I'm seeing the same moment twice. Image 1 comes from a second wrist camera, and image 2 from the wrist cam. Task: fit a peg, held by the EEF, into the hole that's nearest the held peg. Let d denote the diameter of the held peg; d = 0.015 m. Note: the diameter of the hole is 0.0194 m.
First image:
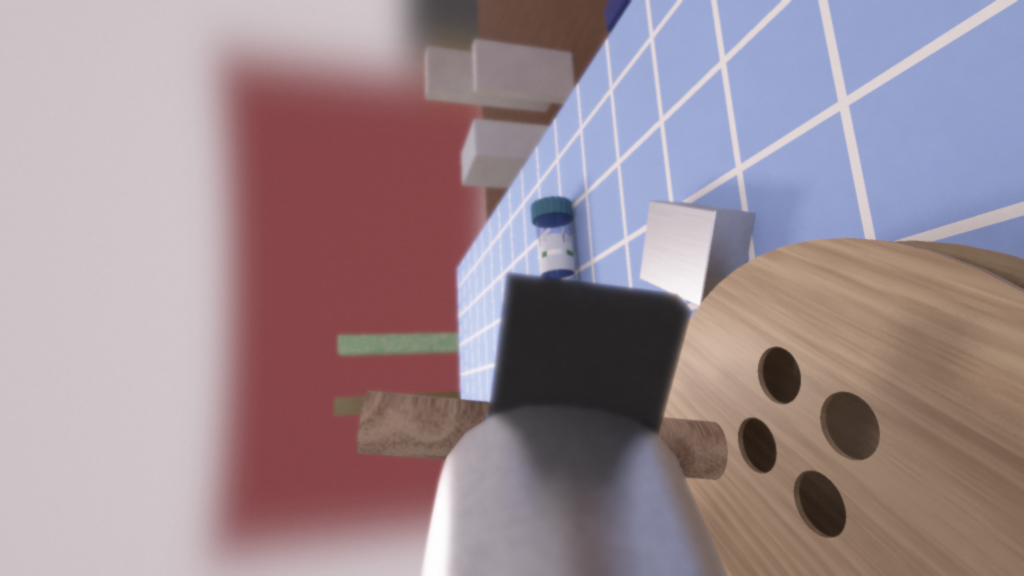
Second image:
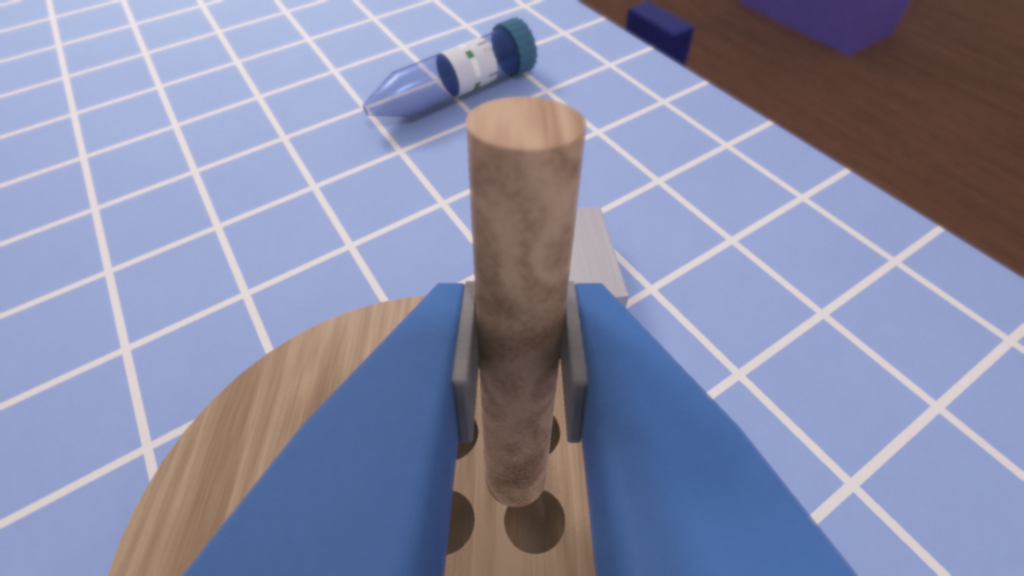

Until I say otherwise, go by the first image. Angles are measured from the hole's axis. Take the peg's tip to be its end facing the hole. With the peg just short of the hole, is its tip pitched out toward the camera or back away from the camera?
Out toward the camera
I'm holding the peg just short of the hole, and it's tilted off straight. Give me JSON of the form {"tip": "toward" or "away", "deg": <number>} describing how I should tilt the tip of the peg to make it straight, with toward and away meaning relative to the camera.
{"tip": "away", "deg": 6}
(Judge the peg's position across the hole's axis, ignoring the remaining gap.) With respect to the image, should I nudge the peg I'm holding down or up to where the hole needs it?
up
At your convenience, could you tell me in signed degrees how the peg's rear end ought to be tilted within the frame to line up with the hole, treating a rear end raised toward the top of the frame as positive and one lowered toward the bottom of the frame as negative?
-9°
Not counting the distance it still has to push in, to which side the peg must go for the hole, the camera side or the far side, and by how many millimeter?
To the camera side, 3 mm.
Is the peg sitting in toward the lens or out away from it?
out
